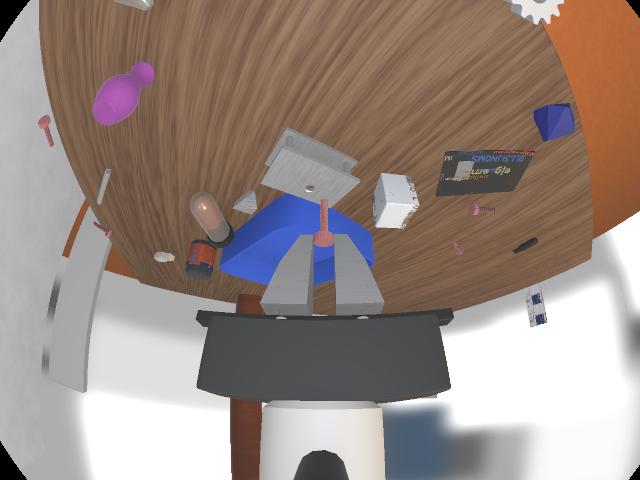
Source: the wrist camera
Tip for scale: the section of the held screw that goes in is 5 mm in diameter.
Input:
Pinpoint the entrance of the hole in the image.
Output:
(310, 188)
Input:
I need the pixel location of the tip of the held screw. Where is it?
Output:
(324, 200)
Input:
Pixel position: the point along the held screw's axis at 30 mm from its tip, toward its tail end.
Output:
(323, 241)
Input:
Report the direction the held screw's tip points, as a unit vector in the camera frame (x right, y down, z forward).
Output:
[0.00, -0.89, 0.46]
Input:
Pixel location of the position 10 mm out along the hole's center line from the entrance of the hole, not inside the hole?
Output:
(309, 200)
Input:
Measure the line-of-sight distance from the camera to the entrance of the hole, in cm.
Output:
16.1 cm
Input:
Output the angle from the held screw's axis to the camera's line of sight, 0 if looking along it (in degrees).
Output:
53°
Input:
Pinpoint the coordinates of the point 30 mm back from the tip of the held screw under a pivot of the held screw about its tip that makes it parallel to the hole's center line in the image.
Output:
(324, 241)
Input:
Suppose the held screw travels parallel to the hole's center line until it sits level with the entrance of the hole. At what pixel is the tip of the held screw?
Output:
(324, 190)
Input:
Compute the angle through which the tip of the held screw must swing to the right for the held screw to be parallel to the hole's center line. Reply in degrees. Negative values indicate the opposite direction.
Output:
0
